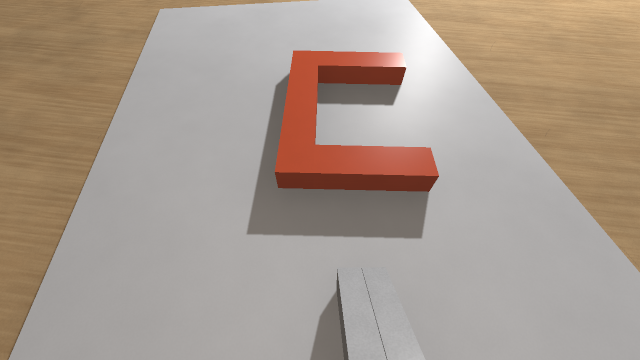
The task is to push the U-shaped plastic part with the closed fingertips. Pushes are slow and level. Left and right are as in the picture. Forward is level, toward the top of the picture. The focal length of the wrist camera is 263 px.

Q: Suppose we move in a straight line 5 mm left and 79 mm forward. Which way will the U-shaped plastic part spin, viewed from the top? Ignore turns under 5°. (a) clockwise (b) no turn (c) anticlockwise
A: b

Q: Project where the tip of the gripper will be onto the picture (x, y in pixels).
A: (342, 153)

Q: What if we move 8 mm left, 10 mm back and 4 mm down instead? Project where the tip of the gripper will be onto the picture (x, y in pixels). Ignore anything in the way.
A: (344, 302)
